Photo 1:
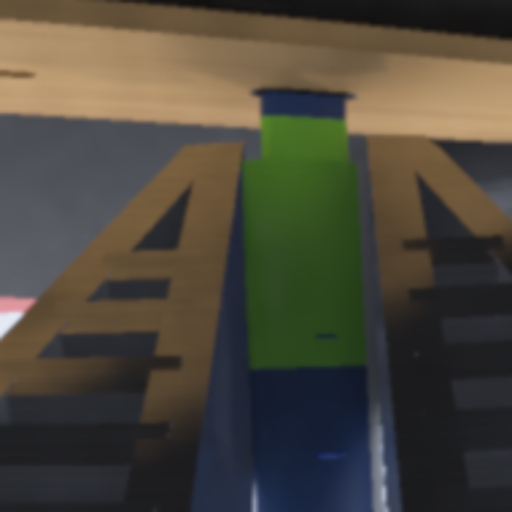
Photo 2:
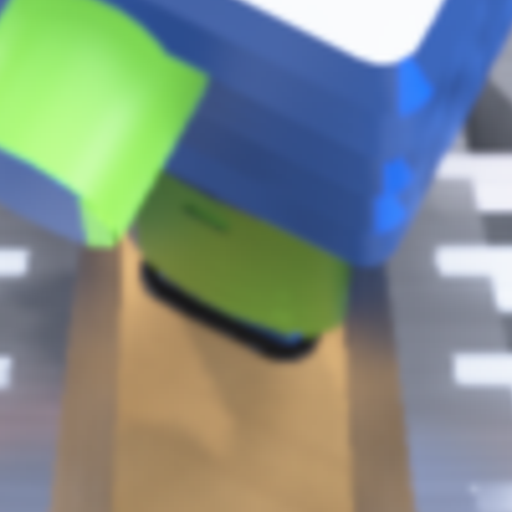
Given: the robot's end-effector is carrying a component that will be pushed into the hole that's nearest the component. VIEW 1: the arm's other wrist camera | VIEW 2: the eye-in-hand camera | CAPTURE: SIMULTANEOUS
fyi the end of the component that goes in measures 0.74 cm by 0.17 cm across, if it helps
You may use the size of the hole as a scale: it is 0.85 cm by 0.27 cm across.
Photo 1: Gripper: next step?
It's lined up and straight, so slide it straight in.
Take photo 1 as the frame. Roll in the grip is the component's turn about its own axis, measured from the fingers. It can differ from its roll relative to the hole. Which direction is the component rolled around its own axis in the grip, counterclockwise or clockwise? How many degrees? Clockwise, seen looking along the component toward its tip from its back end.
28° clockwise
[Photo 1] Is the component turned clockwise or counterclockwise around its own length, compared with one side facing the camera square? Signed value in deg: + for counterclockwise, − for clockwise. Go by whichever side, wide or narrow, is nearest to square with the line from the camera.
-27
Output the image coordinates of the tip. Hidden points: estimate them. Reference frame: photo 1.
(303, 96)
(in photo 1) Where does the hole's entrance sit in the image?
(303, 94)
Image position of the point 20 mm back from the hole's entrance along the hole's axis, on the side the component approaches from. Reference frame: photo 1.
(314, 348)
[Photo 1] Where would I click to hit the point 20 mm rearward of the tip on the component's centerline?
(313, 350)
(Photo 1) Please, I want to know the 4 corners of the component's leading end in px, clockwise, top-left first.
(256, 96), (265, 91), (348, 97), (339, 101)
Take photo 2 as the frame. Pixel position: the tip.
(232, 298)
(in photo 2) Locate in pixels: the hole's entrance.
(230, 299)
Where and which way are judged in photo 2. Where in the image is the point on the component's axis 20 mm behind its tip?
(231, 164)
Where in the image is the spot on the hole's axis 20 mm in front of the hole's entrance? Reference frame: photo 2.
(229, 165)
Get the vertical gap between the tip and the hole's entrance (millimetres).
0.2
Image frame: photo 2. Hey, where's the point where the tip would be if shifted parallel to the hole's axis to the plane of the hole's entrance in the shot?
(232, 299)
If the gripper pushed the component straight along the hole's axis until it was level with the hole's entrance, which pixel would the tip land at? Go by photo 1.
(303, 94)
